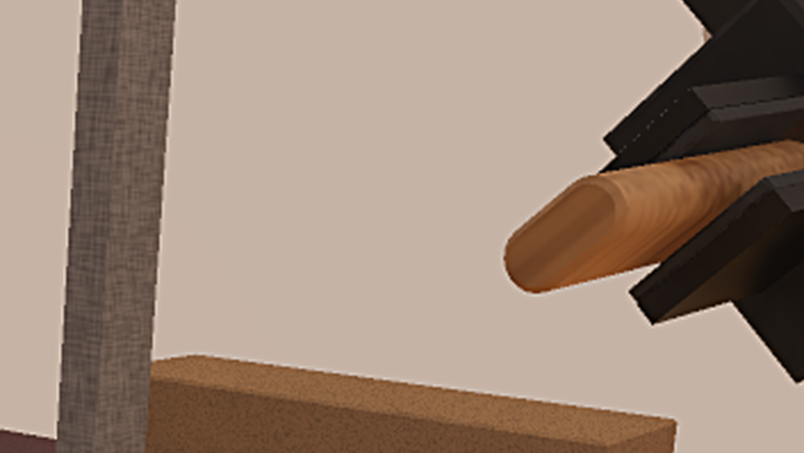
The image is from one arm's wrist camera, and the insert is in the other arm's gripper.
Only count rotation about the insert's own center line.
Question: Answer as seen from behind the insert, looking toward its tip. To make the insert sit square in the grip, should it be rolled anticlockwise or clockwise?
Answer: Clockwise
